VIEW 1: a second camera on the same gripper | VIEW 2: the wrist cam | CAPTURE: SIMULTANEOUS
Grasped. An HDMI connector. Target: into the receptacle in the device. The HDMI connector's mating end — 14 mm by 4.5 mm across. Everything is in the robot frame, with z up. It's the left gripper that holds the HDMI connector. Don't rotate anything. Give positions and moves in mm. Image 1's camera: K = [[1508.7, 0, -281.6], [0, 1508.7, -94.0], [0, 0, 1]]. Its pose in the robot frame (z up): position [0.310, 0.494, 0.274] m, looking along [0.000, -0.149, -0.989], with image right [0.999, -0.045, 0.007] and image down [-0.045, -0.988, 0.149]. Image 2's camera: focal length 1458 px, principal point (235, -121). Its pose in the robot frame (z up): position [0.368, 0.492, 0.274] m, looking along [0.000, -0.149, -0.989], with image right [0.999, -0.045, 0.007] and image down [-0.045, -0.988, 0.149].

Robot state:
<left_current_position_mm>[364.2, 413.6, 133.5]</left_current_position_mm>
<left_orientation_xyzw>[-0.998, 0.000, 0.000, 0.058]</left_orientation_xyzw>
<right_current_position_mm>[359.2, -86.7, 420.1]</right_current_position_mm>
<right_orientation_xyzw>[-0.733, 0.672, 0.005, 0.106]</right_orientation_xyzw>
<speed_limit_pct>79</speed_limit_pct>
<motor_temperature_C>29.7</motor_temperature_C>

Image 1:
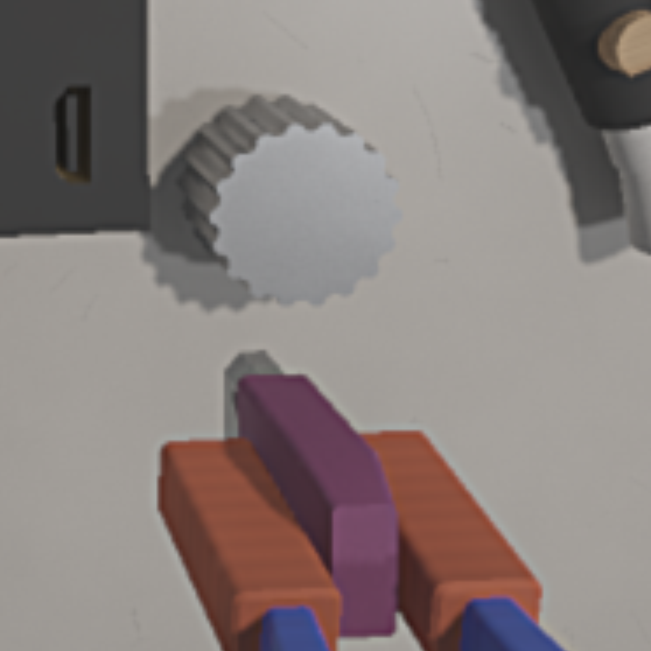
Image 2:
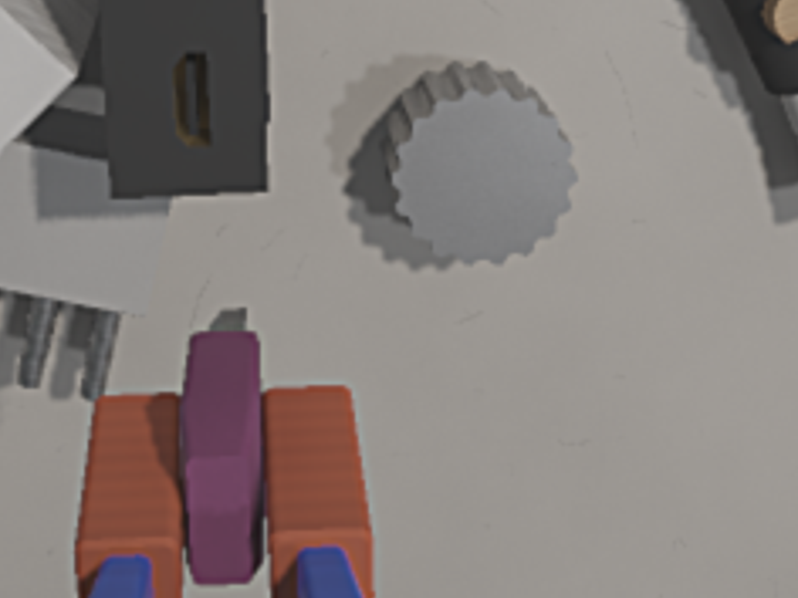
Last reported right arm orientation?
[-0.733, 0.672, 0.005, 0.106]
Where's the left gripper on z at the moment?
133.5
